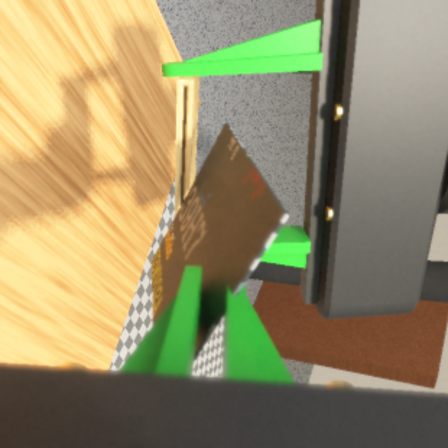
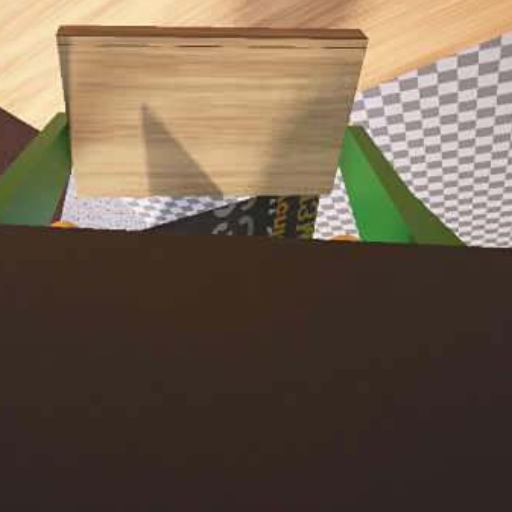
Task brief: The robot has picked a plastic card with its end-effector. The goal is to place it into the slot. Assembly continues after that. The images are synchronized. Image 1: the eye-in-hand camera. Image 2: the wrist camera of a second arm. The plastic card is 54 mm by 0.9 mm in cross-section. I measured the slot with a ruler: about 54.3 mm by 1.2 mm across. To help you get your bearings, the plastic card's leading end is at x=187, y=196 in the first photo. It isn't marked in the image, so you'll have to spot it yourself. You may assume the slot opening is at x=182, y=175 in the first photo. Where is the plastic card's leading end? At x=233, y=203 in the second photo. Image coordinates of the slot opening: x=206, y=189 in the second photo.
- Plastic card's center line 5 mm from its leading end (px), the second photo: x=232, y=221
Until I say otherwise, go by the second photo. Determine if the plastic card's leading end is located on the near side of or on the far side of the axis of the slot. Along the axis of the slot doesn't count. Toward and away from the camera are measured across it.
Near side
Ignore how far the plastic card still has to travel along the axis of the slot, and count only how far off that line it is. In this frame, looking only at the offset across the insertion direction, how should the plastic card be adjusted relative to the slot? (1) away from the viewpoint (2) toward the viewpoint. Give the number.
1
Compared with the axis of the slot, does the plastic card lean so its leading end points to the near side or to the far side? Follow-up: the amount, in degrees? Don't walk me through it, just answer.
Far side, 8°
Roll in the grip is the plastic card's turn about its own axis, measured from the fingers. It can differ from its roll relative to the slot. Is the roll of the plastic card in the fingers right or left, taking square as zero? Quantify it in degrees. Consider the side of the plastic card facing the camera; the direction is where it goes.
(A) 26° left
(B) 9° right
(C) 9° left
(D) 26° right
D
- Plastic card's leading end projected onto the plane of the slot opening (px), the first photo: x=187, y=194
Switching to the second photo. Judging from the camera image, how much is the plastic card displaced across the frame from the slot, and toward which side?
6.6 mm toward the right
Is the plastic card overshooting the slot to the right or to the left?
right
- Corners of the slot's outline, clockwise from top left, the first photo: x=183, y=90, x=186, y=90, x=182, y=246, x=179, y=246
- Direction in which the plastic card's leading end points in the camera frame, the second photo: [0.03, -0.87, -0.49]
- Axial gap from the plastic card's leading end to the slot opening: 2.6 mm
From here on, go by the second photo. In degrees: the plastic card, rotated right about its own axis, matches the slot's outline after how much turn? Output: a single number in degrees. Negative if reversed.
-26
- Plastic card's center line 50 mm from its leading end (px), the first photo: x=199, y=256
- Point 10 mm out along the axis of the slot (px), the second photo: x=204, y=222
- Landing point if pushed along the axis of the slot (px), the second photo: x=234, y=194
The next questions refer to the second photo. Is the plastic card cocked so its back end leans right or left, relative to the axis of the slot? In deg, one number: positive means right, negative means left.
1
